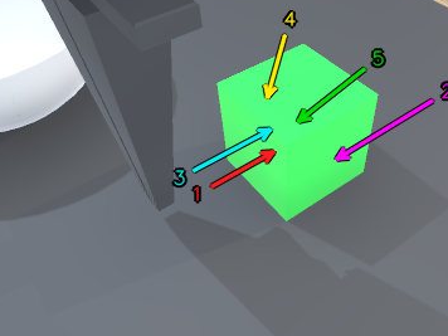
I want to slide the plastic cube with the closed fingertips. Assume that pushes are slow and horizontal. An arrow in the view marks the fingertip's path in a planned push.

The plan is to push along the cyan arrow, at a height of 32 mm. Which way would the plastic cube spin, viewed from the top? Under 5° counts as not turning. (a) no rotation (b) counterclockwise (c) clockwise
a
